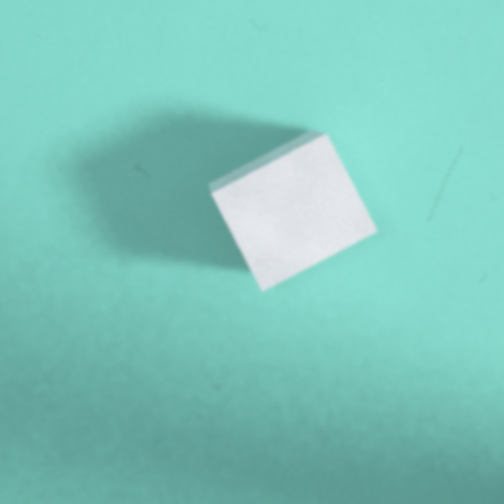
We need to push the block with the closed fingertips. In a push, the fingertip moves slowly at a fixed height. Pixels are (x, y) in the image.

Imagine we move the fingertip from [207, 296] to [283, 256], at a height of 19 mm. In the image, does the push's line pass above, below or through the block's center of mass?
Below it

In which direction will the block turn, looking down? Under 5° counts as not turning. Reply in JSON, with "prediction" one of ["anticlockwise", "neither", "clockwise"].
{"prediction": "anticlockwise"}
